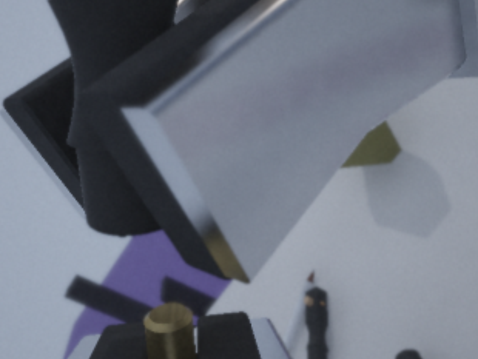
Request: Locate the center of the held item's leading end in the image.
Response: (137, 214)
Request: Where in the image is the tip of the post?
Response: (168, 312)
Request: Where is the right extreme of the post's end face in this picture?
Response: (186, 309)
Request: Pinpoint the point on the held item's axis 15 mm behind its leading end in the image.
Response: (126, 103)
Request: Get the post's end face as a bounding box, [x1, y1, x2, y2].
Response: [149, 302, 186, 323]
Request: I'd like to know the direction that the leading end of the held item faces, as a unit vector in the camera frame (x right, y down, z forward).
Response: [0.04, 0.96, 0.27]
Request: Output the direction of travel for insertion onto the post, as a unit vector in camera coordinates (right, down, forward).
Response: [0.07, 0.98, 0.16]
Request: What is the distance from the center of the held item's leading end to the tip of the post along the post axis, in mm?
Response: 11.7
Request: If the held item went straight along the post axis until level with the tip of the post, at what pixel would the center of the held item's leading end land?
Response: (146, 295)
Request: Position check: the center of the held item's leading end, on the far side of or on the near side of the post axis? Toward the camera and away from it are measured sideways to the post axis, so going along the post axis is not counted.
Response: Far side
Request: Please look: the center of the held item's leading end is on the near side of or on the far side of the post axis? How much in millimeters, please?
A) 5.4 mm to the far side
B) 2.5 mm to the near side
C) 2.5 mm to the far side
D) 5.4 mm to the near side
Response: A
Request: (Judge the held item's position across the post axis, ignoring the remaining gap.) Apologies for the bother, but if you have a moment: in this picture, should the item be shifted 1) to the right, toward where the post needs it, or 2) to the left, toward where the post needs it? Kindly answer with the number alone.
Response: 1
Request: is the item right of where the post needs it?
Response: no
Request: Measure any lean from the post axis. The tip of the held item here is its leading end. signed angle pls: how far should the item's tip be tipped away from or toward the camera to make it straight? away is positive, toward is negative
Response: -6.5°
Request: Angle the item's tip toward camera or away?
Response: toward
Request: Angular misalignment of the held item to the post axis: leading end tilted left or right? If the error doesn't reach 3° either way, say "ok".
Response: ok
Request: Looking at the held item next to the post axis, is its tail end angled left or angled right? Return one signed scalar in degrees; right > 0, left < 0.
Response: +0.5
